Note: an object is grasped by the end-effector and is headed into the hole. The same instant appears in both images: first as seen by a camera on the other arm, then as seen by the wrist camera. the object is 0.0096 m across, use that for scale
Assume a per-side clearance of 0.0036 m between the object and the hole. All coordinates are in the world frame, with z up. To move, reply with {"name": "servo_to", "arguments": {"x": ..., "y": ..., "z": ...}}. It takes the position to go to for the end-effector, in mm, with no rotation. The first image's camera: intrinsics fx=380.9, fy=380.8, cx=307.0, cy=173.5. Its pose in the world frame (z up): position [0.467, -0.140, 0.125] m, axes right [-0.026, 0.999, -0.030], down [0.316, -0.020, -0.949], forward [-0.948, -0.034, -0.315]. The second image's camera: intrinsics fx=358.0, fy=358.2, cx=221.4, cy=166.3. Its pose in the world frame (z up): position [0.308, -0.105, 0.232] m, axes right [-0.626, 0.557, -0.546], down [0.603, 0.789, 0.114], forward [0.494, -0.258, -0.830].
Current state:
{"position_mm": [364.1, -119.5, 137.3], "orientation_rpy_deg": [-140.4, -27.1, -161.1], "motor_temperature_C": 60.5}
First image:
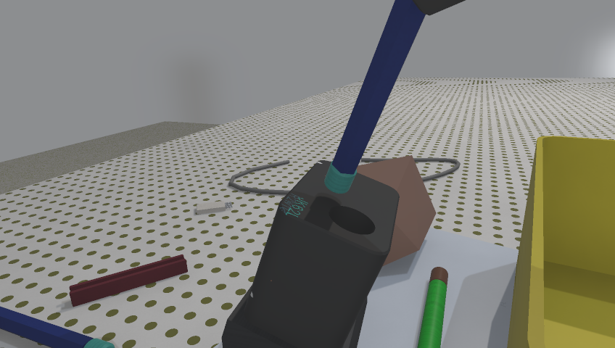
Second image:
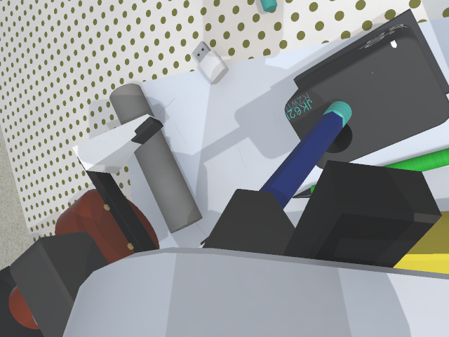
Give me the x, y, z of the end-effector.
[364.1, -119.5, 137.3]

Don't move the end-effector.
{"name": "servo_to", "arguments": {"x": 364.1, "y": -119.5, "z": 137.3}}
